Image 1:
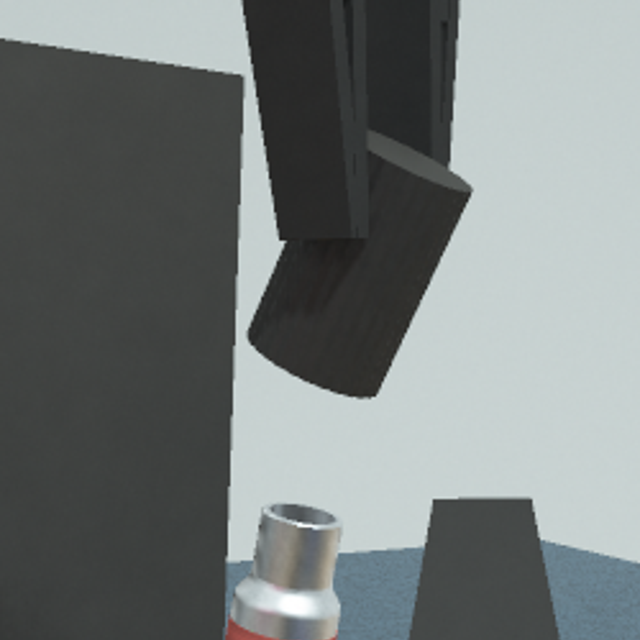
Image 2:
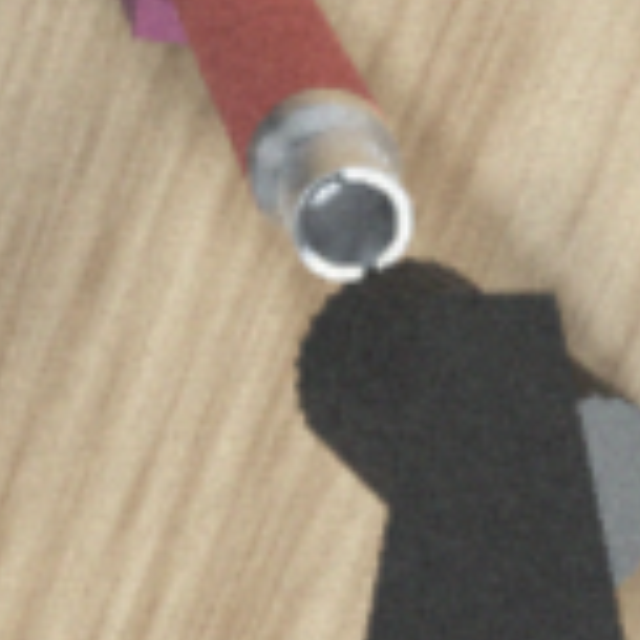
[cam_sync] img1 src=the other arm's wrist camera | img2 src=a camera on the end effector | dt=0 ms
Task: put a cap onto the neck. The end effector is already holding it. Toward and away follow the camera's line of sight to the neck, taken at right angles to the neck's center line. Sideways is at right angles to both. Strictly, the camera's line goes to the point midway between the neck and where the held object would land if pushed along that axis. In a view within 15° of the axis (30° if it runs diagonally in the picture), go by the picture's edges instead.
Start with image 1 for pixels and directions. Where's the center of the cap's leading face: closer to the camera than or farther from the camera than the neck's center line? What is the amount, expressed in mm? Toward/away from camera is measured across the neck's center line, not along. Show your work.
Image 1: leading end at [312, 362], neck at [303, 514]
Image 2: leading end at [393, 360], neck at [352, 225]
Let g be the gap along the axis, d the offset away from image 1's camera, and s the offset to the right in image 1
s ≈ -2.3 mm
In image 1 it looks 20.0 mm out along the axis: 0.97 g + 0.25 d = 20.0
In image 2 it looks 11.8 mm out along the axis: 0.44 g - 0.9 d - 0.08 s = 11.8
Solving: g = 21.3 mm, d = -2.5 mm
=> 2.5 mm closer
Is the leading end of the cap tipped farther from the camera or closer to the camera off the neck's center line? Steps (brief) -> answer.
If it were straight, the cap would be seen about 81° from end-on
It's seen about 74° from end-on
Its tail end leans 81 - 74 = 7° closer to the camera, so its leading end points farther from the camera
=> Farther
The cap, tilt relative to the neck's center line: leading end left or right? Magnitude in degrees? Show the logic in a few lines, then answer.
Leading end at [312, 362]
20 mm back along its center line: [374, 225]
If it were straight, that would be at [339, 211]
The difference has a component of 37.1 px right
At about 7.8 px/mm, that's 37.1 / 7.8 = 4.8 mm
Its tail end leans asin(4.8 / 20) = 14° that way, so its leading end points left
=> 14 deg left
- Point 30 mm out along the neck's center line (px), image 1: [341, 298]
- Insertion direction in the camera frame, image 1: [-0.20, 0.93, 0.30]
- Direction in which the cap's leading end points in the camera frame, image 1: [-0.43, 0.82, 0.37]
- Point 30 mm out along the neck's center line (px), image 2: [424, 369]
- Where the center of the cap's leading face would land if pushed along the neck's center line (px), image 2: [345, 259]
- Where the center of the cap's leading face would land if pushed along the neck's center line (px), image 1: [286, 515]
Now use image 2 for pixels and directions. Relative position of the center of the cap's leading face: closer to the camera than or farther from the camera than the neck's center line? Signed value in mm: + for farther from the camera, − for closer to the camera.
2.8
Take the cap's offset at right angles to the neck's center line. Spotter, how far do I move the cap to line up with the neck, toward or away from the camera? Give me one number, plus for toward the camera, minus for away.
+2.8 mm
